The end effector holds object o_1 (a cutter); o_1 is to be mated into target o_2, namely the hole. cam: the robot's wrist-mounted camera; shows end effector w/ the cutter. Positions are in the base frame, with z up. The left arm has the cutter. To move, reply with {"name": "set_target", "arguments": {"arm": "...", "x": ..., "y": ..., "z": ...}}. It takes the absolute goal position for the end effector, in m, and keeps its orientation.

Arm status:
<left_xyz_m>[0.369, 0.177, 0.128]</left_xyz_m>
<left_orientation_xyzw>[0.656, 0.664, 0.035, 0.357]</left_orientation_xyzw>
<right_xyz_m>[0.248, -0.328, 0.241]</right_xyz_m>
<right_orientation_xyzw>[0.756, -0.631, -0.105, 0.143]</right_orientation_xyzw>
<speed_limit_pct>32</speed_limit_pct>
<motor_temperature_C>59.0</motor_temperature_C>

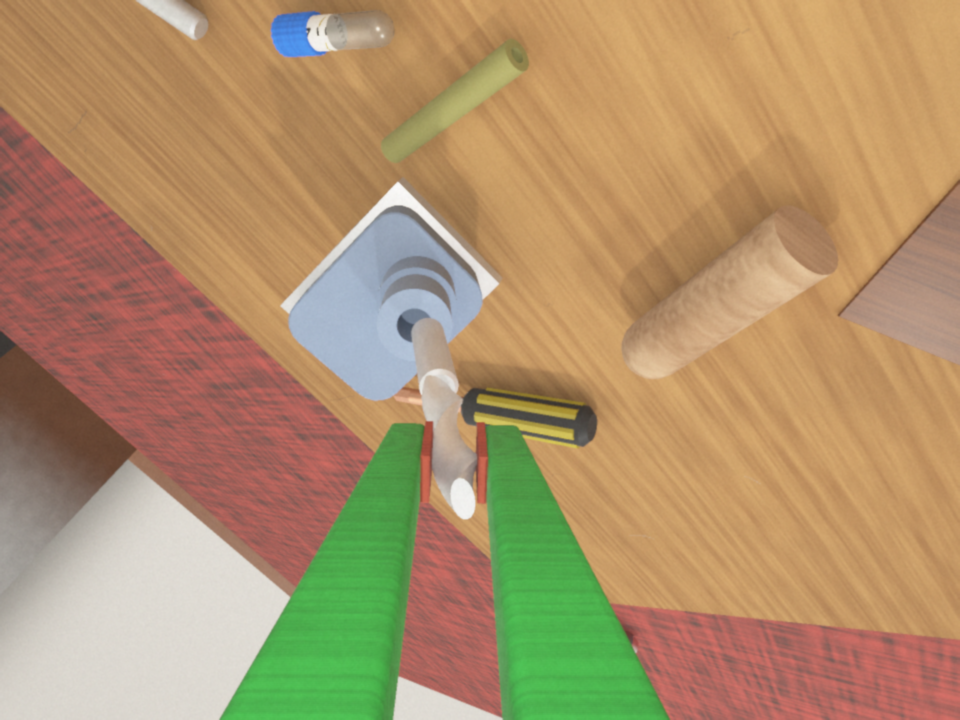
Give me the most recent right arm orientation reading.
[0.756, -0.631, -0.105, 0.143]
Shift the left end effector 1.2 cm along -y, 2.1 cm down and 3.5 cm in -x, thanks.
{"name": "set_target", "arguments": {"arm": "left", "x": 0.334, "y": 0.165, "z": 0.107}}
